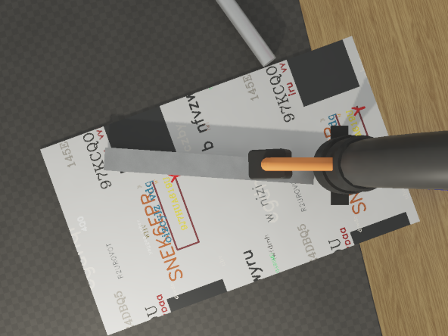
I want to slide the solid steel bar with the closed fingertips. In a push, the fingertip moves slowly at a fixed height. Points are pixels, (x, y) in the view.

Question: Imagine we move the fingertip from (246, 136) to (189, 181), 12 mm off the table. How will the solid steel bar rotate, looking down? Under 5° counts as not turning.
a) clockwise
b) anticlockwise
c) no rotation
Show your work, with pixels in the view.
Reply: In the view, it goes mostly left.
The center of mass is at (209, 166).
The push's line passes through the center of mass.
Pushing left, through the center of mass, slides it with almost no turn.
Answer: c
